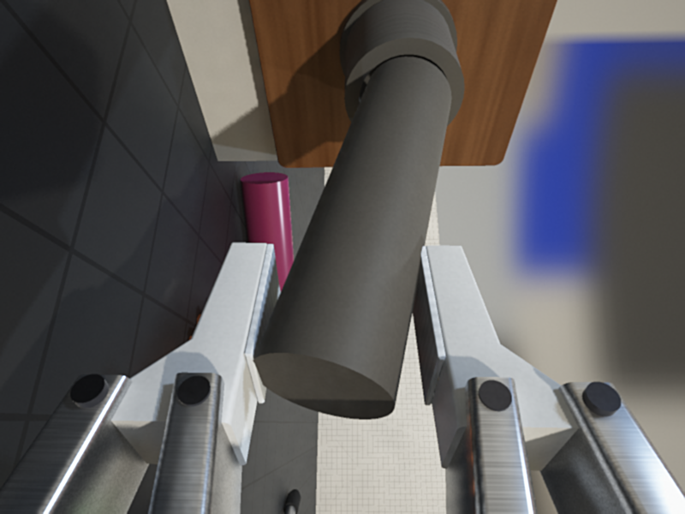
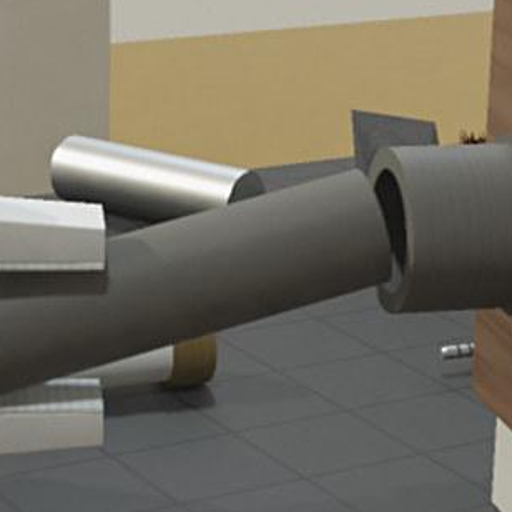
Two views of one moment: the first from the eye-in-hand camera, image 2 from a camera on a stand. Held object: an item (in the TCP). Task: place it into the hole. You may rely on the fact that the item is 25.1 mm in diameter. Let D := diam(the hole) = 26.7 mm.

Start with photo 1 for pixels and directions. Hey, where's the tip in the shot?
[407, 99]
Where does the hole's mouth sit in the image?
[403, 98]
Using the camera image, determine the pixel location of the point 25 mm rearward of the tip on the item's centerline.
[391, 152]
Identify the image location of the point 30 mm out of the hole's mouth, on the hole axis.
[412, 163]
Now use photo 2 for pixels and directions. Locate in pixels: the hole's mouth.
[388, 230]
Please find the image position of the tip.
[371, 225]
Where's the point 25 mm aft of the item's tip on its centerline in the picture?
[260, 257]
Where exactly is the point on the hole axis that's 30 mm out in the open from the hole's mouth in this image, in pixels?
[250, 236]
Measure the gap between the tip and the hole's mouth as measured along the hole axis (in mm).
3.1 mm
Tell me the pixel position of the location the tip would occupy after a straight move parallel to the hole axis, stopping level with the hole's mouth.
[385, 225]
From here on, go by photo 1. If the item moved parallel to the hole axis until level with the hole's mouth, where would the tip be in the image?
[406, 93]
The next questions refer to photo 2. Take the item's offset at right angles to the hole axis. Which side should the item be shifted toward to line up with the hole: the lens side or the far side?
the lens side
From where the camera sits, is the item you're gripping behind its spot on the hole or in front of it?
Behind
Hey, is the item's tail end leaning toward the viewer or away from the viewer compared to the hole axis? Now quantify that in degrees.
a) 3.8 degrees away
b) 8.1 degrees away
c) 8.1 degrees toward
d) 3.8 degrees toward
a
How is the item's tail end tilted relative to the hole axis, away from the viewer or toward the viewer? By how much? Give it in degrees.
Away, 3.8 degrees
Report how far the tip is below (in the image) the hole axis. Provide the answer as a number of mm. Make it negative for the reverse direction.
-1.2
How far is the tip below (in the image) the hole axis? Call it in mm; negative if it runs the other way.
-1.2
